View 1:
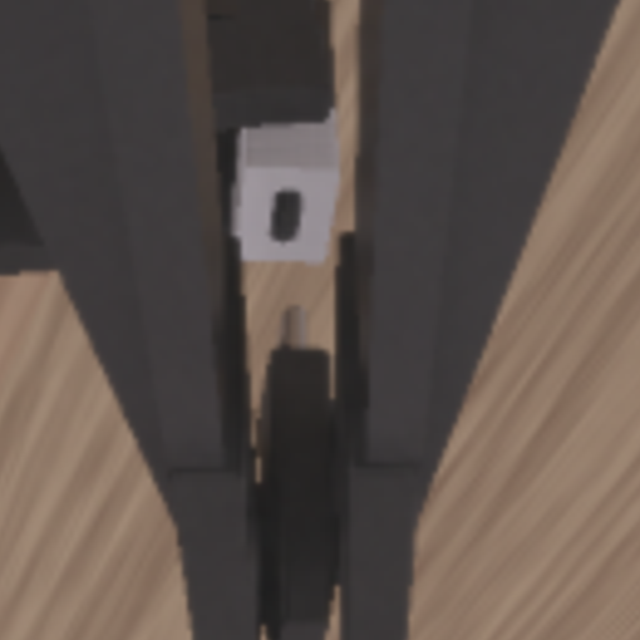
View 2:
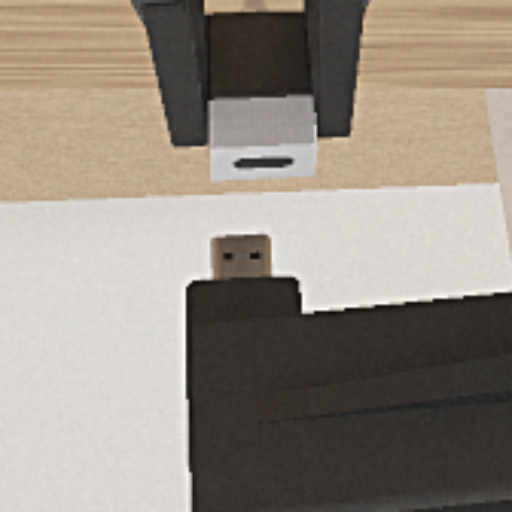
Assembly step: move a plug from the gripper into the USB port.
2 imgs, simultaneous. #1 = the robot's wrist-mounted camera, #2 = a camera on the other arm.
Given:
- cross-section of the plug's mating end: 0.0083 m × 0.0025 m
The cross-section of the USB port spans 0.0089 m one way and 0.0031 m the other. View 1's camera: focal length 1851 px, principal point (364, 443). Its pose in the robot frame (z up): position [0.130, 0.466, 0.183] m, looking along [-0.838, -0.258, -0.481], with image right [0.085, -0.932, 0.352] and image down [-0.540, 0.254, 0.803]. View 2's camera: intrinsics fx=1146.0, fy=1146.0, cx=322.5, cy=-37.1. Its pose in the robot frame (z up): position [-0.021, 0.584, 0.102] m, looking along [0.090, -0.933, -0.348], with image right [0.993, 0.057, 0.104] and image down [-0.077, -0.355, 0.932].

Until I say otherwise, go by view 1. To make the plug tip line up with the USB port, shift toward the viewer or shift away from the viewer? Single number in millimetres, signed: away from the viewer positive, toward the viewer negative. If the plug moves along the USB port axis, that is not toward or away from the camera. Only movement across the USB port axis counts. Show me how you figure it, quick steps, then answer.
View 1: tip at (291, 327), USB port at (286, 216)
View 2: tip at (240, 237), USB port at (263, 162)
Let g be the gap along the axis, d the offset away from view 1's camera, and s the offset to the right in view 1
s ≈ 0.2 mm
In view 1 it looks 11.2 mm out along the axis: 0.79 g + 0.61 d = 11.2
In view 2 it looks -3.8 mm across the axis (right is positive): -1.0 d + 0.06 s = -3.8
Solving: g = 11.2 mm, d = 3.8 mm
=> -3.8

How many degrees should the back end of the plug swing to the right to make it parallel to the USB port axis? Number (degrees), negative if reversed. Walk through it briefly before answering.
Tip at (291, 327)
30 mm back along its center line: (299, 595)
If it were straight, that would be at (300, 595)
The difference has a component of 0.8 px to the left
At about 10.8 px/mm, that's 0.8 / 10.8 = 0.1 mm
Its back end leans asin(0.1 / 30) = 0° that way
=> 0
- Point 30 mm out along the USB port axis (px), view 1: (294, 470)
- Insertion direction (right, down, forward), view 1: [-0.05, -0.86, 0.51]
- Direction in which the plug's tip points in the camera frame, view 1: [-0.04, -0.86, 0.51]
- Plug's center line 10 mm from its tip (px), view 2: (243, 307)
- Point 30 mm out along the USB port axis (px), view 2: (276, 370)
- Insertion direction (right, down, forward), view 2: [-0.09, -0.78, 0.62]
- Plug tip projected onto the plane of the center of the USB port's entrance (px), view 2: (237, 166)
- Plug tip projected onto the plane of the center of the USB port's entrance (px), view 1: (288, 239)
